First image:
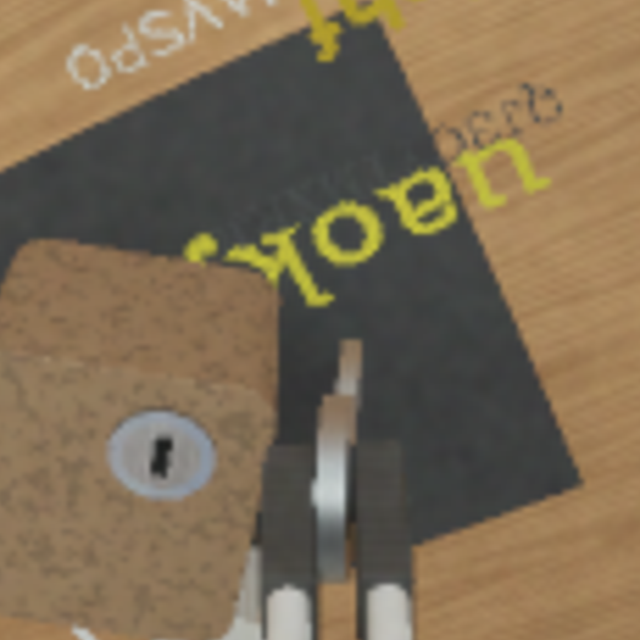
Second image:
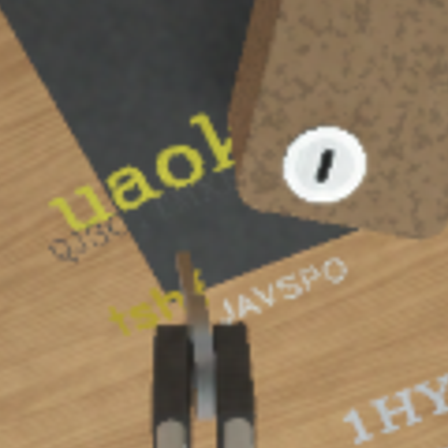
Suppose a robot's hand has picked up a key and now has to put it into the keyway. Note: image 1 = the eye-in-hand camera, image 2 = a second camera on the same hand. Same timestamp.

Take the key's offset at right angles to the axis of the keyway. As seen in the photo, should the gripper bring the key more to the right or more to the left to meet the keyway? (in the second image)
It should bring it more to the right.
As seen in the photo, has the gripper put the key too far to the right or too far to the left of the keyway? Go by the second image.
It has put it too far to the left.
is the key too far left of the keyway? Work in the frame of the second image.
yes
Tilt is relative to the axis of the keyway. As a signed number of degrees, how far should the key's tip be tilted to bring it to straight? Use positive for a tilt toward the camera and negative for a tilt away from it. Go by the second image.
-2°
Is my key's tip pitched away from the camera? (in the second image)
No.
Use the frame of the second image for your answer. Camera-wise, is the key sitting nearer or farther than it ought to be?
farther
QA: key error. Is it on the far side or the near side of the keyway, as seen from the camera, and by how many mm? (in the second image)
Far side, 18 mm
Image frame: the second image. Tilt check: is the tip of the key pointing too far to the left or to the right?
left
